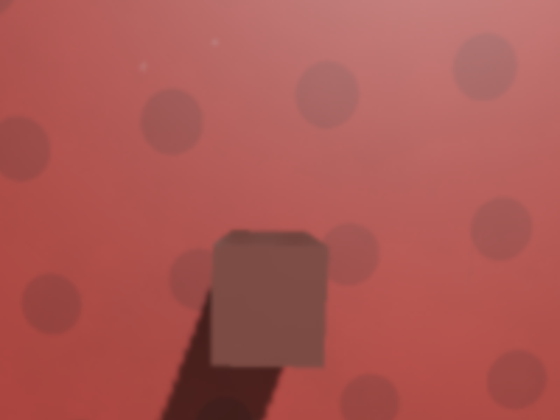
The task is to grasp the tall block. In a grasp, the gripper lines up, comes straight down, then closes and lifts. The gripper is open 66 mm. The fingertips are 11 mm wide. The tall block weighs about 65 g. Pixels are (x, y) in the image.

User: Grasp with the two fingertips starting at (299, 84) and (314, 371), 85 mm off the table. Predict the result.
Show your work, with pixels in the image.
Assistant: Way in: clear.
The fingers overlap it by 42 mm from their tips.
Width at the pads: 28 mm
Once gripped, the pads press on it head-on.
Weight: about 65 g
Center of mass: (268, 285), 10 mm horizontally from the middle of where it's gripped
The pads can hold that.
Answer: It's held firmly, and lifts cleanly.
